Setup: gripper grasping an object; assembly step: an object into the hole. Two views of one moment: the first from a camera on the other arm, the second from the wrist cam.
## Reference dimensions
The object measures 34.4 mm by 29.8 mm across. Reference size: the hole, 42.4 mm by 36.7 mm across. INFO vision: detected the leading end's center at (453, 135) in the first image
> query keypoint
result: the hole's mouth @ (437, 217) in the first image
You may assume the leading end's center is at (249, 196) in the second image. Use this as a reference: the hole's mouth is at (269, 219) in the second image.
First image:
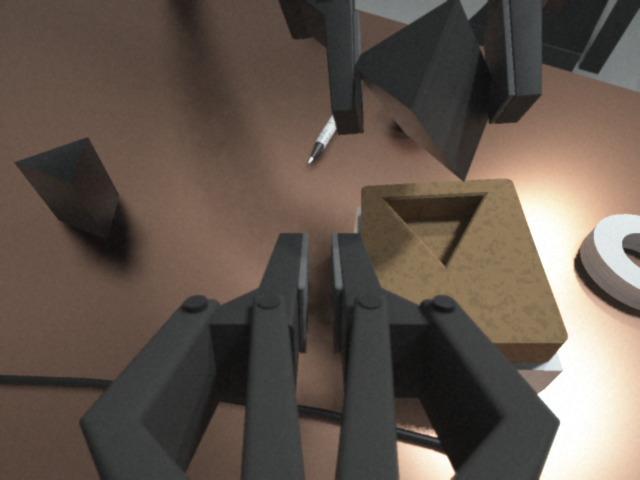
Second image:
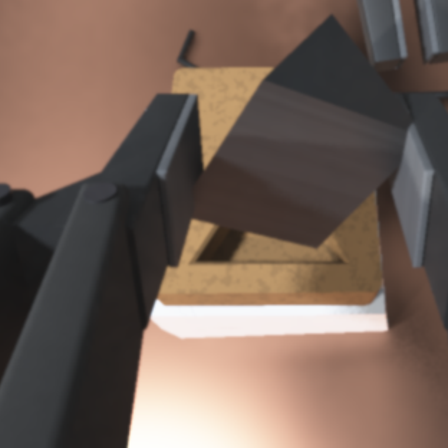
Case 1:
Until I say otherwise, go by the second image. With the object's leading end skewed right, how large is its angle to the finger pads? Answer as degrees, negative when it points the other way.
-28

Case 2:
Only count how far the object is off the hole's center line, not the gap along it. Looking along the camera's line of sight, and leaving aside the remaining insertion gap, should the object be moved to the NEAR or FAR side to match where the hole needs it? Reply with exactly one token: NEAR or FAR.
FAR

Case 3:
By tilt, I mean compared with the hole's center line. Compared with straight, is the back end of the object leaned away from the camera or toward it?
Away from the camera

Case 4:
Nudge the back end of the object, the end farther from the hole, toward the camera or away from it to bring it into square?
Toward the camera

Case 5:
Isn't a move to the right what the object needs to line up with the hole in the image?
Yes
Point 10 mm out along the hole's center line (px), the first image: (439, 200)
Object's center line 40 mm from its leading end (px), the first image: (404, 60)
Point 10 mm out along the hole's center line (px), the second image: (268, 206)
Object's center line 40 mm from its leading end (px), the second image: (338, 80)
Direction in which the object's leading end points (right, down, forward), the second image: [-0.47, 0.65, 0.59]
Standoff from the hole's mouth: 34.9 mm
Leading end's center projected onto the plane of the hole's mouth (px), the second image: (258, 243)
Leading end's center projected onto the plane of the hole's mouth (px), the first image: (442, 204)
